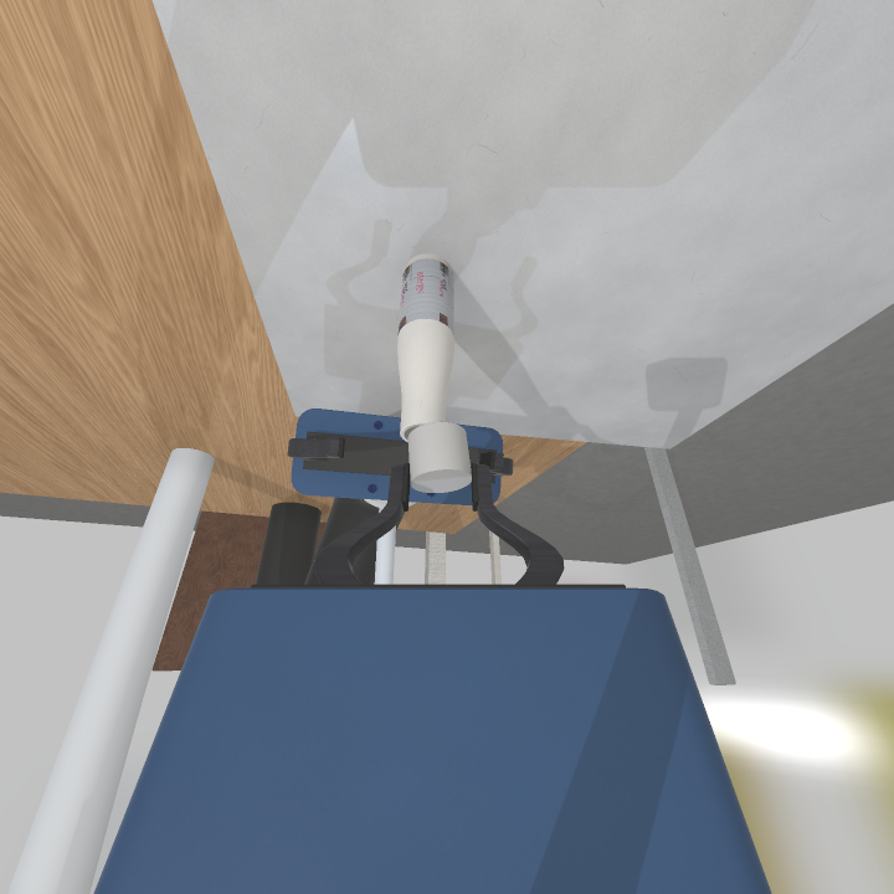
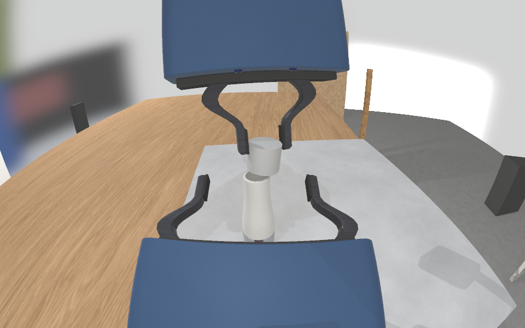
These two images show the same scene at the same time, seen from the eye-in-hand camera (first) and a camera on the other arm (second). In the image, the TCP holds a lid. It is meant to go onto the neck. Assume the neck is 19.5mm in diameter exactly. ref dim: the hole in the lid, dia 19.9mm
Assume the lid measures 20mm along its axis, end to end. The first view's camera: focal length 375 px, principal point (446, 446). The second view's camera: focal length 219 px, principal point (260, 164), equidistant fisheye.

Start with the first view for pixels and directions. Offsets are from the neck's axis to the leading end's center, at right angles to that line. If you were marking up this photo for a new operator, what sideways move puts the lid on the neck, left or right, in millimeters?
Left, 5.9 mm

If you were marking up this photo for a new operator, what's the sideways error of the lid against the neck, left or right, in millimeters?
Right, 5.9 mm

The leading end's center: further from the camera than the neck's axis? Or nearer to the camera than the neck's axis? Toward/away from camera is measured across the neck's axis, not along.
Nearer

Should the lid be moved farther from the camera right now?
Yes
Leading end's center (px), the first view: (437, 436)
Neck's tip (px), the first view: (423, 435)
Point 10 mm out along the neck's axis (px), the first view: (422, 456)
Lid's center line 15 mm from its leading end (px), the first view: (440, 470)
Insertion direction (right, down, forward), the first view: [0.00, -0.89, 0.46]
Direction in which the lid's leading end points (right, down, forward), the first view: [-0.10, -0.89, 0.45]
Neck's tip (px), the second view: (256, 175)
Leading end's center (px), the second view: (263, 168)
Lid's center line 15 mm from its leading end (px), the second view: (264, 149)
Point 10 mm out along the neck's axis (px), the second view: (256, 163)
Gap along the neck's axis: 2.9 mm
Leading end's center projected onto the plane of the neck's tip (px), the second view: (263, 171)
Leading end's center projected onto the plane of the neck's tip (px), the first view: (437, 430)

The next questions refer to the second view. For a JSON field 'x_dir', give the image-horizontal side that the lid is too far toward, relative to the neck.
right

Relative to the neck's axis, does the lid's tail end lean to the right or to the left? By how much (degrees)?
6° right

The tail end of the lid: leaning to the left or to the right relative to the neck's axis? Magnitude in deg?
6° right
